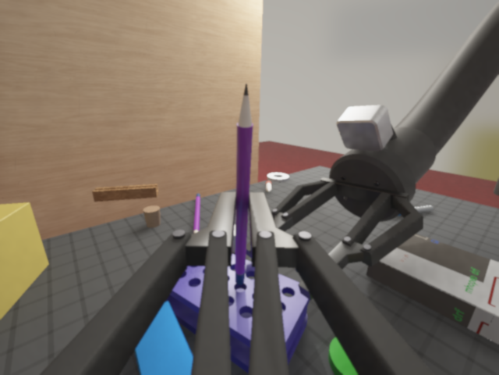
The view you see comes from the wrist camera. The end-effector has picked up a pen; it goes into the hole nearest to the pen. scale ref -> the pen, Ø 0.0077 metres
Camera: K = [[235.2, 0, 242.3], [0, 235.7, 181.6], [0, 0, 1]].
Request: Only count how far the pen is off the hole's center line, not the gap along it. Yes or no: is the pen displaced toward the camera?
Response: No
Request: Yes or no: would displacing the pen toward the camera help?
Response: Yes
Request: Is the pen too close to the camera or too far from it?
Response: Too far
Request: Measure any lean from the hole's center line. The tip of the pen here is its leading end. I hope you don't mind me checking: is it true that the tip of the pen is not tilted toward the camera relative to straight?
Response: Yes
